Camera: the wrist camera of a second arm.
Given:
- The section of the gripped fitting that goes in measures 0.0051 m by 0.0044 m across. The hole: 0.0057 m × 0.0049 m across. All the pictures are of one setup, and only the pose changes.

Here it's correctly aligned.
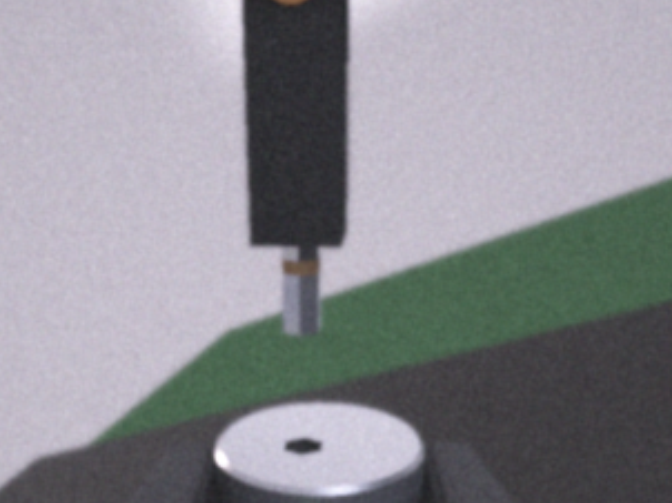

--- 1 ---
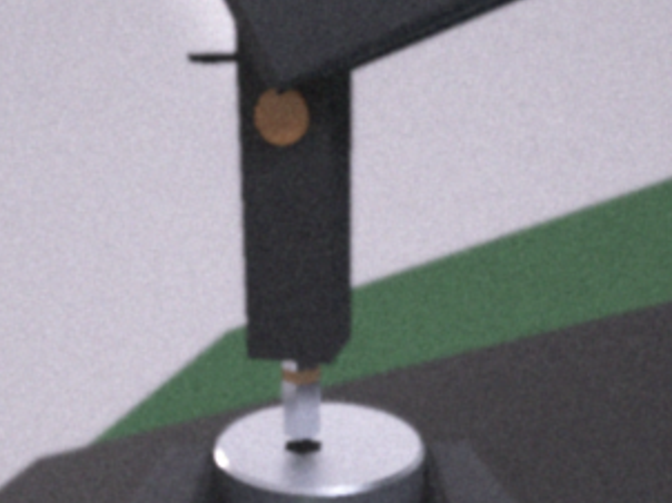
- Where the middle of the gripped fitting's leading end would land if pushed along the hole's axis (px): (302, 445)

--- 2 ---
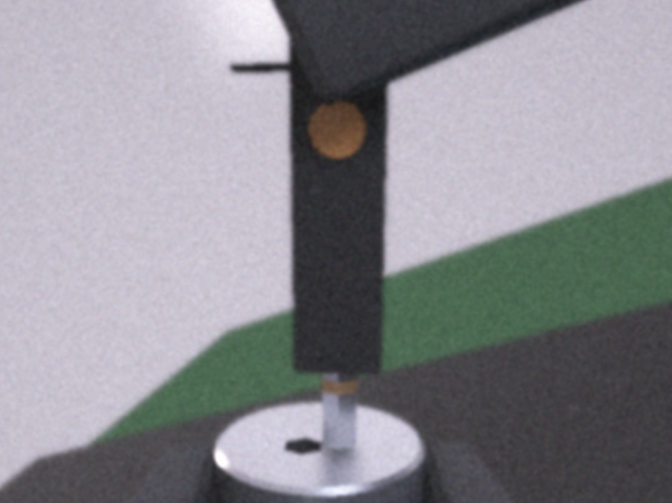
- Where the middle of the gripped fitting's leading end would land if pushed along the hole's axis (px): (339, 446)

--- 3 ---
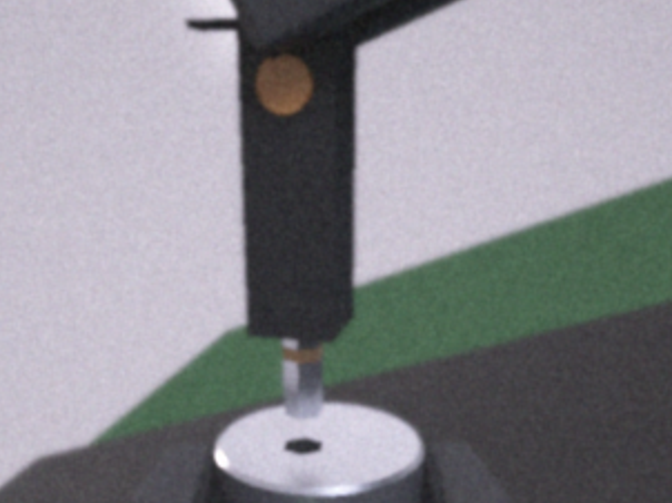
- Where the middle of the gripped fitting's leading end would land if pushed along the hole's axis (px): (304, 449)

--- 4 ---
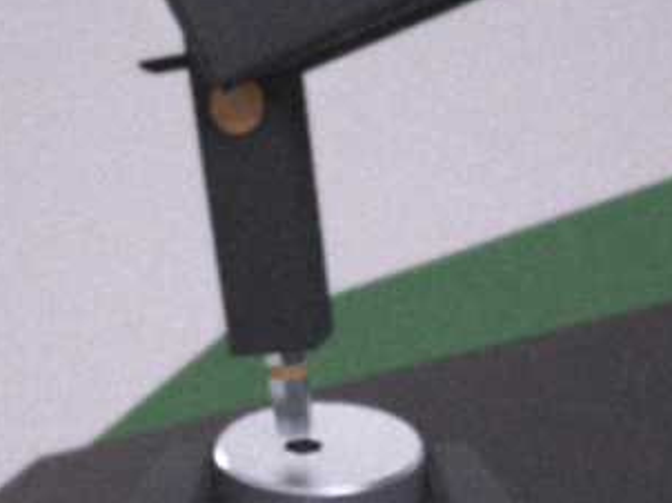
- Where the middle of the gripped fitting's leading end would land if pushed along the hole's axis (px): (296, 455)

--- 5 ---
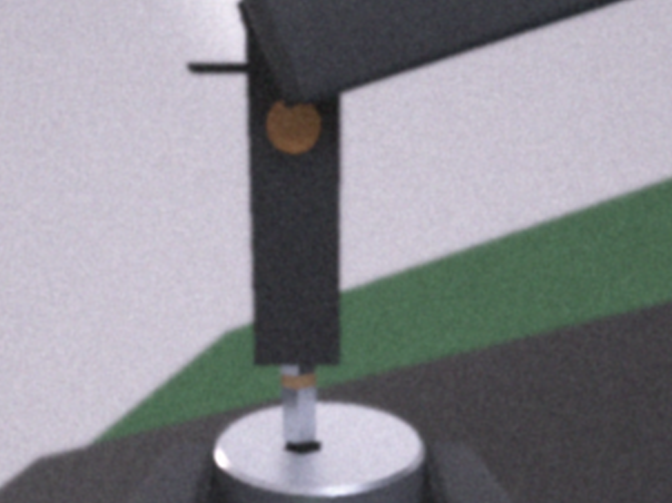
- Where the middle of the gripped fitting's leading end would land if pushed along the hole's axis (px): (299, 442)

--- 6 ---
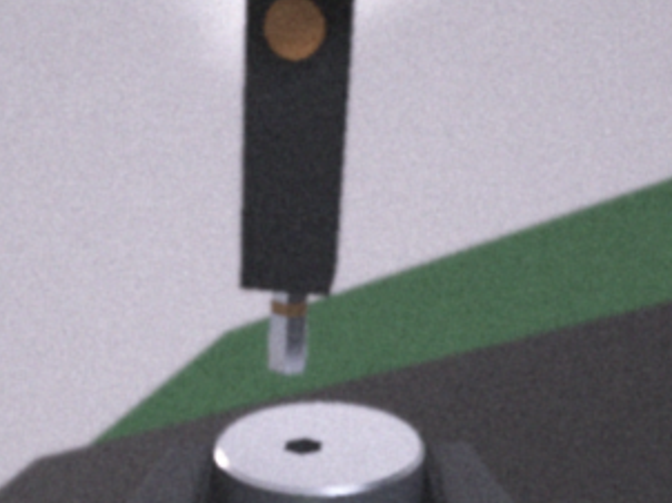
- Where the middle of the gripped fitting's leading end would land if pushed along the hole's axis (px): (288, 445)
